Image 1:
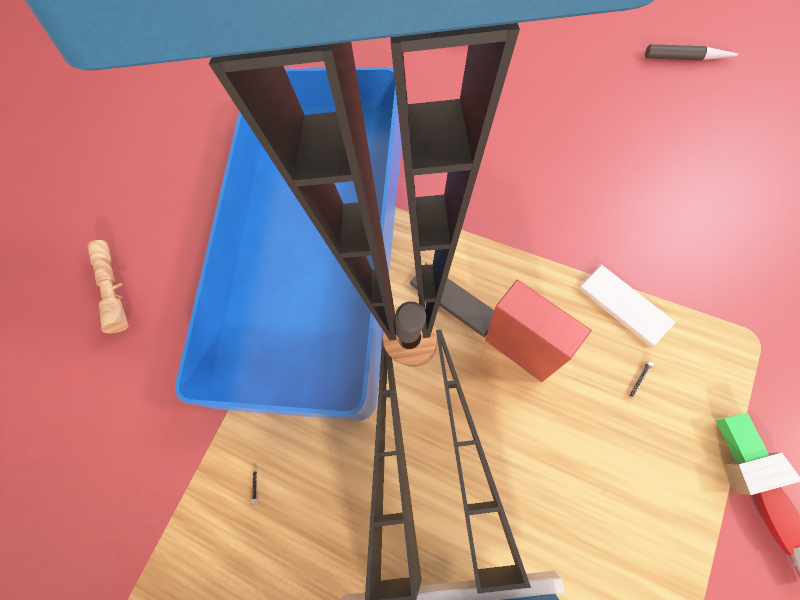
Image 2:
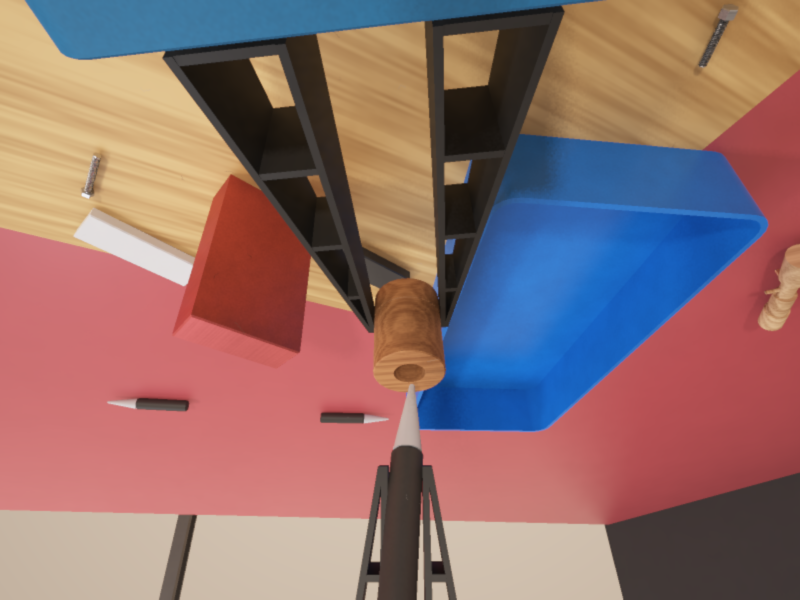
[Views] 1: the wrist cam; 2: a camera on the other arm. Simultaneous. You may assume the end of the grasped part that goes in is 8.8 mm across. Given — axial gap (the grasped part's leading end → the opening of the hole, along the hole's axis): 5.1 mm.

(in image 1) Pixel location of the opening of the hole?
(409, 337)
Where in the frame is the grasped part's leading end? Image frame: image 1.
(406, 336)
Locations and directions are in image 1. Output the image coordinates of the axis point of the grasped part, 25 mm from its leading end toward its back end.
(408, 330)
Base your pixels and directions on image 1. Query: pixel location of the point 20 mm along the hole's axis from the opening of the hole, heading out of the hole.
(405, 332)
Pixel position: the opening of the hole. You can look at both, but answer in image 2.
(409, 373)
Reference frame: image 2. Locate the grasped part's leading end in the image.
(412, 385)
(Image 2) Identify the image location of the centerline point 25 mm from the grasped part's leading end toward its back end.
(407, 457)
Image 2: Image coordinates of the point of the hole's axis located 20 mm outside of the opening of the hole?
(411, 426)
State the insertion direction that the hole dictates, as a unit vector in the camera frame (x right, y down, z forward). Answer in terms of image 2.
[-0.02, -0.72, 0.69]
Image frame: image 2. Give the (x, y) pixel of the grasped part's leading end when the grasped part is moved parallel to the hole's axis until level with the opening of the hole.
(411, 372)
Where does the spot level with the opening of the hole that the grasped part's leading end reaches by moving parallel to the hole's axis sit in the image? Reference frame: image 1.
(407, 337)
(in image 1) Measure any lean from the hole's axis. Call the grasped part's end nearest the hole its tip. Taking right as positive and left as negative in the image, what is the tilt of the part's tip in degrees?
-5.6°
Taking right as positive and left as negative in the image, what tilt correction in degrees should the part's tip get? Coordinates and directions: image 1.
5.6°
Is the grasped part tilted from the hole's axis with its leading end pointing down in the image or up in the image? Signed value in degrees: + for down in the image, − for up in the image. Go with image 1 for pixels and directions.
0.3
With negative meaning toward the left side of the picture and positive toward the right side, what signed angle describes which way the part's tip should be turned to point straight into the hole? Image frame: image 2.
-5.6°
